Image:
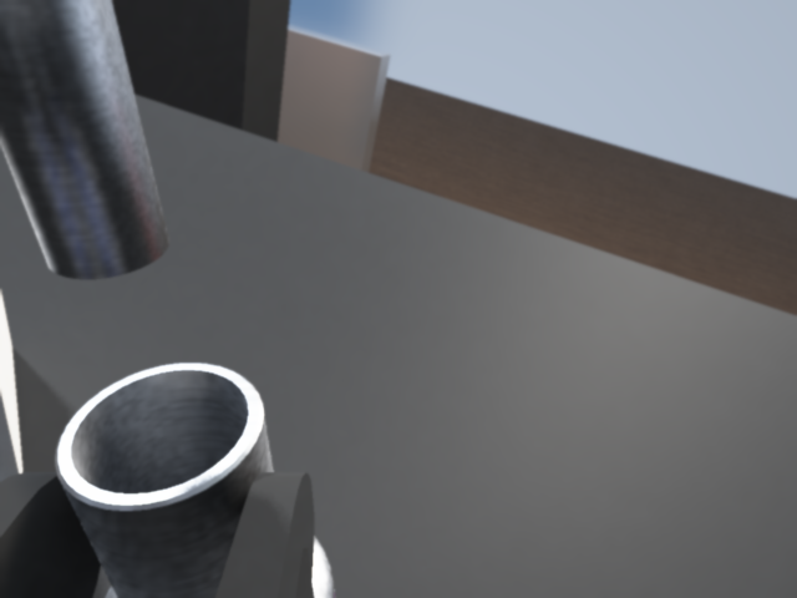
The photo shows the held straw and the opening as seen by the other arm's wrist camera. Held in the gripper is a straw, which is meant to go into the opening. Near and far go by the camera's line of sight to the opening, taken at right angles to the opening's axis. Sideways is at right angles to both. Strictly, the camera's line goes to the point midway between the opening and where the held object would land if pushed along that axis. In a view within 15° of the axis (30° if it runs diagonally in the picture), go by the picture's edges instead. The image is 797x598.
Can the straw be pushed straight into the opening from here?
Yes. It's lined up and straight, so guide it straight in.
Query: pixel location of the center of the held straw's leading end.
(110, 249)
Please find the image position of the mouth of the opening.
(163, 424)
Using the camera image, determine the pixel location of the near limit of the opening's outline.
(181, 484)
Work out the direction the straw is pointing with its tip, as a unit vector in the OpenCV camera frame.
[-0.02, 0.82, 0.57]
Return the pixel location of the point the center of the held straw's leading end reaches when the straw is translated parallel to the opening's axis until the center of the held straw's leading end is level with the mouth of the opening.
(163, 422)
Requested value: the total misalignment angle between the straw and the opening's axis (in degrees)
1°
